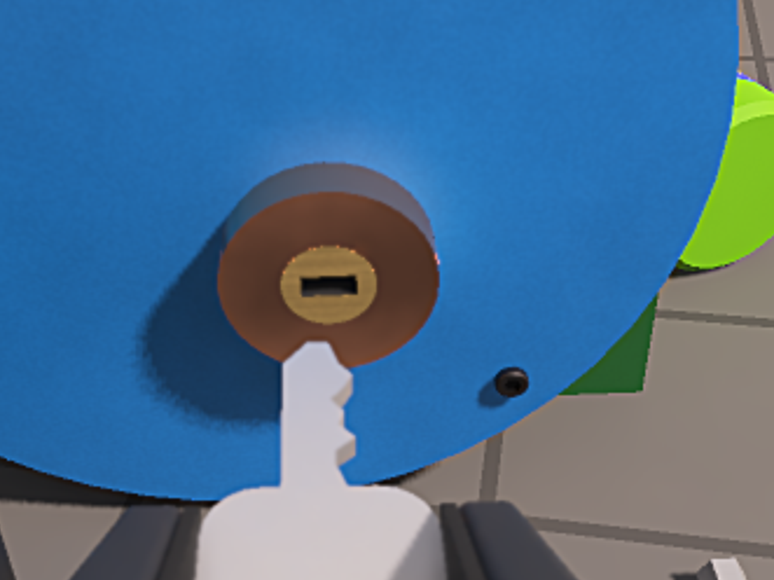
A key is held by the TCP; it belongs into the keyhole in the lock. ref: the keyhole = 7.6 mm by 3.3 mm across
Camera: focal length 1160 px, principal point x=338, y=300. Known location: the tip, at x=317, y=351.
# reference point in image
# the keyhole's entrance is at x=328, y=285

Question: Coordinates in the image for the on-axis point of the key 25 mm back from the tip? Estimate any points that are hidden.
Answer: x=320, y=554
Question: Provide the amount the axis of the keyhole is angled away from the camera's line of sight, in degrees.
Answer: 37°
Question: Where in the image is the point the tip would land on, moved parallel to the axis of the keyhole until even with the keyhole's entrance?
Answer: x=315, y=175
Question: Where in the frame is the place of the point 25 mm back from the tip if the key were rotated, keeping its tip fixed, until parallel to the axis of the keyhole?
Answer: x=319, y=543
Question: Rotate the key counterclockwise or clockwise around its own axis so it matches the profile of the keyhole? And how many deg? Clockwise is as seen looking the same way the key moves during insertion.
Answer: Counterclockwise, 2°
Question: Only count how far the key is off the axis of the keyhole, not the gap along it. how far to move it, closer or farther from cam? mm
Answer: farther, 17 mm
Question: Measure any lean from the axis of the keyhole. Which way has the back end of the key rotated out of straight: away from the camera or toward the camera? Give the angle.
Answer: Away from the camera, 3°
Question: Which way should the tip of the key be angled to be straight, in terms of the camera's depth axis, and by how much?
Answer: Away from the camera, 3°
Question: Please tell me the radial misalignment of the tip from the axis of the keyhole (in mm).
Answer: 17 mm
